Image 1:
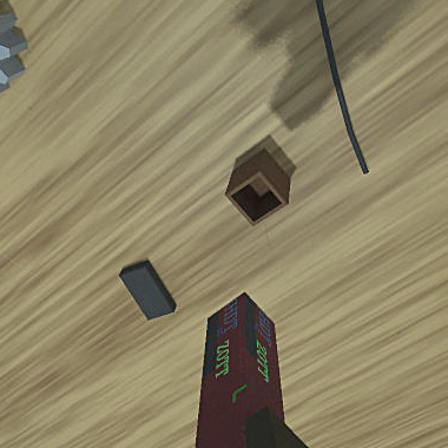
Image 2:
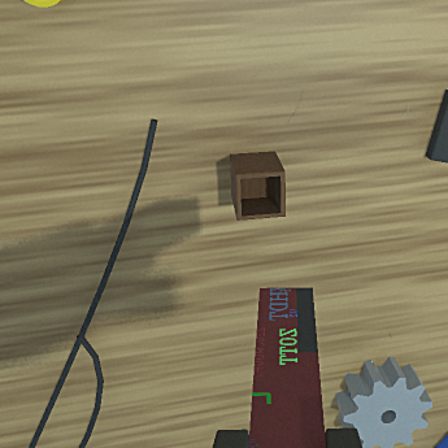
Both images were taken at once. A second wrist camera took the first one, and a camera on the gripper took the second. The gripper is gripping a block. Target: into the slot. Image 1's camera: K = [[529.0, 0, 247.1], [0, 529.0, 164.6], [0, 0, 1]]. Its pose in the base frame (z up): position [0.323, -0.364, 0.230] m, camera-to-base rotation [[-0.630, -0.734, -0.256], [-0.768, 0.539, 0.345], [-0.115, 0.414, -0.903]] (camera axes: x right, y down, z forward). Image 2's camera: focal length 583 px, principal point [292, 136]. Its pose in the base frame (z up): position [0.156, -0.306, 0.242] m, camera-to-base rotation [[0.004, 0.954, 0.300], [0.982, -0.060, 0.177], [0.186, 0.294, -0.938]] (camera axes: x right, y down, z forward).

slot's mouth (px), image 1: [256, 199]
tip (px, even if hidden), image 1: [241, 319]
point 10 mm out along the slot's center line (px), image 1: [254, 210]
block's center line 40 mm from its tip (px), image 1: [241, 421]
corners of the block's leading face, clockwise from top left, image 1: [211, 316], [244, 293], [270, 321], [238, 344]
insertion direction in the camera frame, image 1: [0.12, -0.41, 0.90]
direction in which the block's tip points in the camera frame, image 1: [-0.01, -0.31, 0.95]
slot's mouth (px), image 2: [261, 196]
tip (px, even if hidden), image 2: [286, 308]
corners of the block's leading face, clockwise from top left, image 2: [262, 288], [309, 288], [309, 328], [263, 328]
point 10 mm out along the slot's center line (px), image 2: [264, 206]
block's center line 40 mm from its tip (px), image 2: [287, 421]
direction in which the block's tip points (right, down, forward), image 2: [-0.01, -0.31, 0.95]
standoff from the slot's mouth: 79.8 mm
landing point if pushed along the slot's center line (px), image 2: [251, 195]
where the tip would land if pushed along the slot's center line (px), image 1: [264, 196]

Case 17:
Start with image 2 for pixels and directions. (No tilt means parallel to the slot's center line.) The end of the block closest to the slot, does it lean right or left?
It leans right.

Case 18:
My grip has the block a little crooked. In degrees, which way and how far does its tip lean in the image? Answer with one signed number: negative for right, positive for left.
-10°

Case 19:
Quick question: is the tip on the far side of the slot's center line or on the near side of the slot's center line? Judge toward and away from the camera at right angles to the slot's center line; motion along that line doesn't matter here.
near side

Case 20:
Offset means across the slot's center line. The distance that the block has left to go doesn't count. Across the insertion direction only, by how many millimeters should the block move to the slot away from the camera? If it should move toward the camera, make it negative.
+1.6 mm

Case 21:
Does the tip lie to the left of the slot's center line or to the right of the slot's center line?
left

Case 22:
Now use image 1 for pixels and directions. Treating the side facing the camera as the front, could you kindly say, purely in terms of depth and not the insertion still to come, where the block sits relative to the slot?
In front of it

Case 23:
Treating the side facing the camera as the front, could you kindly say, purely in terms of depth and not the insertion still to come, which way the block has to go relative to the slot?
Toward the back
